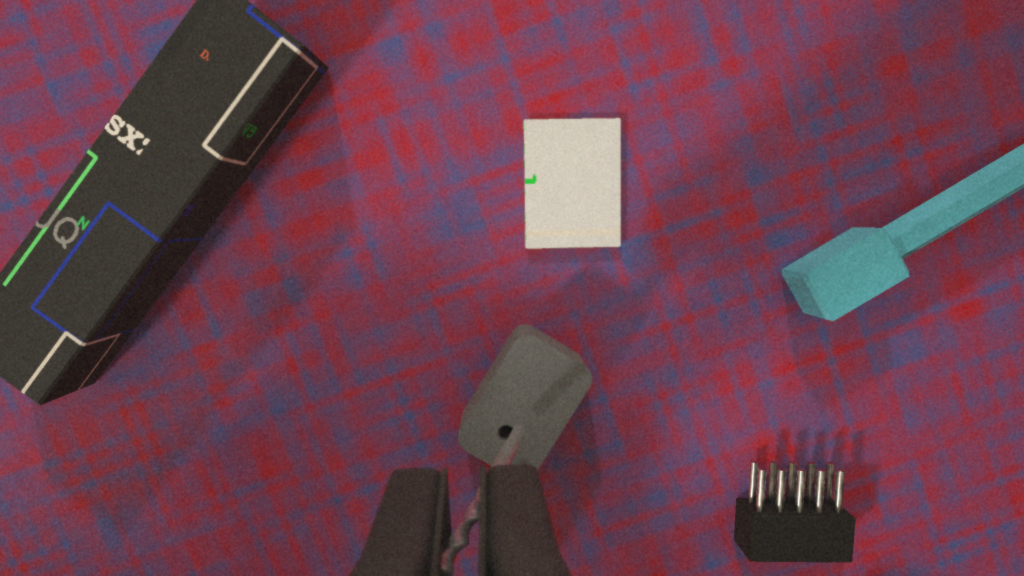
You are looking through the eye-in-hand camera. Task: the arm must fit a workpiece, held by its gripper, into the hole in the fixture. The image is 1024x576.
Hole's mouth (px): (506,433)
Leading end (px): (519,431)
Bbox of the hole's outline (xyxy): [498, 425, 513, 440]
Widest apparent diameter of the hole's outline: 16 px
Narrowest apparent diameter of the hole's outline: 15 px
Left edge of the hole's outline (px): (498,433)
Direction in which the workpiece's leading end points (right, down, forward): [0.23, -0.18, 0.96]
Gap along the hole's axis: 5 mm
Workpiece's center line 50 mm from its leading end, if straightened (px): (532,535)
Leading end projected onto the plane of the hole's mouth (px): (519,424)
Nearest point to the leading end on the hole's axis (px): (506,439)

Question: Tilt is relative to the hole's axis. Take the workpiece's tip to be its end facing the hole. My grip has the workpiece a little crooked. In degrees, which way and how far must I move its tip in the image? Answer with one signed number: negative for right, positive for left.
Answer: 15°

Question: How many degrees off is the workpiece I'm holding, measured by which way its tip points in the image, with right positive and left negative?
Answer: 15°

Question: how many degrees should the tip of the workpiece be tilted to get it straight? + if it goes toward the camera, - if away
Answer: -4°

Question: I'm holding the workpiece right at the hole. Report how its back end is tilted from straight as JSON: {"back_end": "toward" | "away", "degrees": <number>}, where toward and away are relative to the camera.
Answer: {"back_end": "away", "degrees": 4}

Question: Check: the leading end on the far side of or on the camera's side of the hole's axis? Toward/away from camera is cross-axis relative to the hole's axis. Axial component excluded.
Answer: Camera's side

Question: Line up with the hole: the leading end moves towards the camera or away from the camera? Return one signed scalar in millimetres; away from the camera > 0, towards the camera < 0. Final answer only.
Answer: 2
